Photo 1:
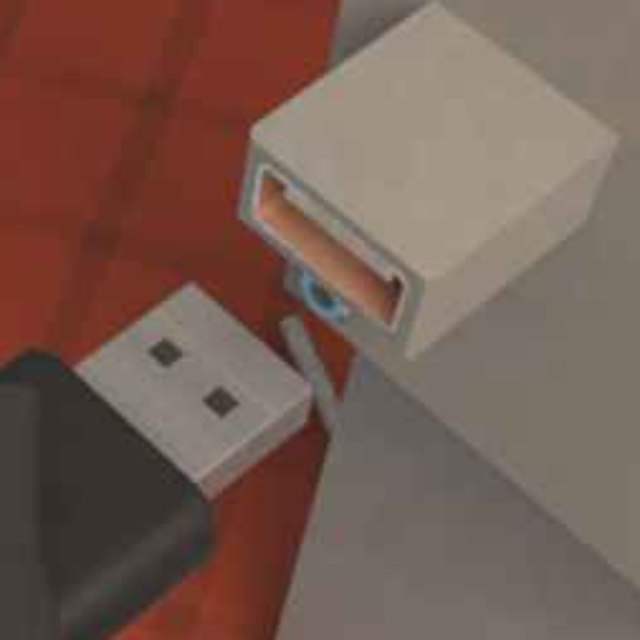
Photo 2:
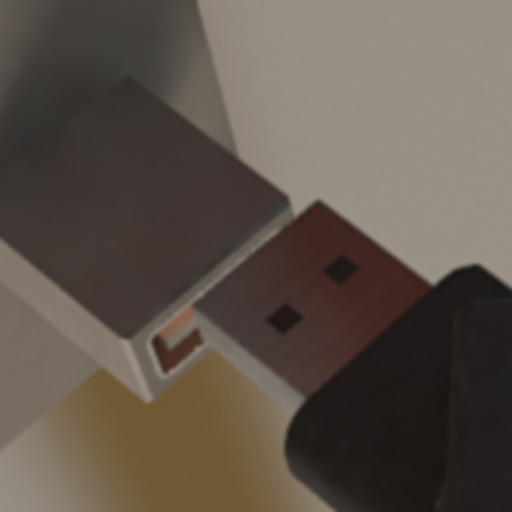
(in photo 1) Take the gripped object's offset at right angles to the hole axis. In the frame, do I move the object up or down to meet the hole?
up
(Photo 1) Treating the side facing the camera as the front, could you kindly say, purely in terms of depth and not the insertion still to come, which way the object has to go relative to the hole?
Toward the front
